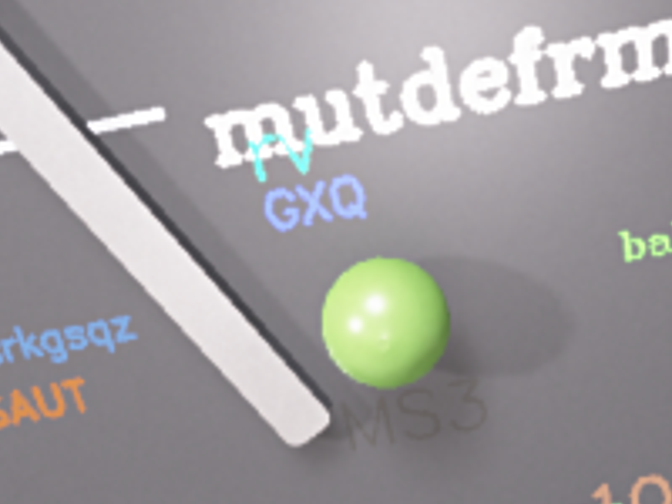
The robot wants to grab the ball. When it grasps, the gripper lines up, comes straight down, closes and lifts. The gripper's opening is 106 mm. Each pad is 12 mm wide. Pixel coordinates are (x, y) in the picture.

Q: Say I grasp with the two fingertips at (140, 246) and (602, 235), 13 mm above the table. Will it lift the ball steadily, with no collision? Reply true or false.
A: false
